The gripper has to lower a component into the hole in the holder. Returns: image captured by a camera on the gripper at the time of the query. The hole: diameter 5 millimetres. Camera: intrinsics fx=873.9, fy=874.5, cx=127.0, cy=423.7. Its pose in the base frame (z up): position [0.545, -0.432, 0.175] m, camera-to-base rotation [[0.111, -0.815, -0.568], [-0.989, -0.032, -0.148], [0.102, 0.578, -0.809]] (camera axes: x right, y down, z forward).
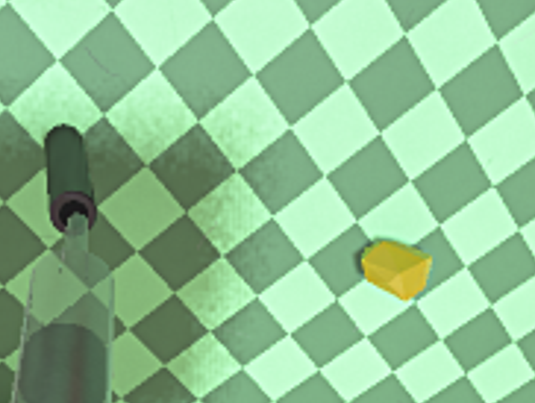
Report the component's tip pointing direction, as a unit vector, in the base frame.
[0.12, -0.09, -0.99]

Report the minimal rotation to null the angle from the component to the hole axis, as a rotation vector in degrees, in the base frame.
[5, 7, 0]

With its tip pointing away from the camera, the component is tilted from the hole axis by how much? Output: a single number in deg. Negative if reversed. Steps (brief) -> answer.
Tip at (78, 222)
30 mm back along its center line: (67, 336)
If it were straight, that would be at (91, 314)
The difference has a component of 19.9 px farther from the camera
At about 6.79 px/mm, that's 19.9 / 6.79 = 2.9 mm
Its tail end leans asin(2.9 / 30) = 6° that way, so its tip points closer to the camera
Answer: -6

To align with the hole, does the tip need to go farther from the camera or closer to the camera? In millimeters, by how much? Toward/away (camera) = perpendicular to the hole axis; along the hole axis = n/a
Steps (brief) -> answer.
Tip at (78, 222), hole at (73, 214)
Gap along the axis ≈ 8.8 mm
Pushed straight in, it lands at (75, 201)
Its miss has a component of 12.4 px closer to the camera
Scale that way ≈ 5.8 px/mm
Offset = 12.4 / 5.8 = 2.1 mm
Answer: farther, 2.1 mm

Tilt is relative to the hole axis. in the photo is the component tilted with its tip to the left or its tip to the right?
right

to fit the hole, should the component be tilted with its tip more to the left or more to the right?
left
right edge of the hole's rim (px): (88, 212)
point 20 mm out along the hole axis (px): (80, 266)
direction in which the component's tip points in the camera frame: [0.00, -0.67, 0.75]
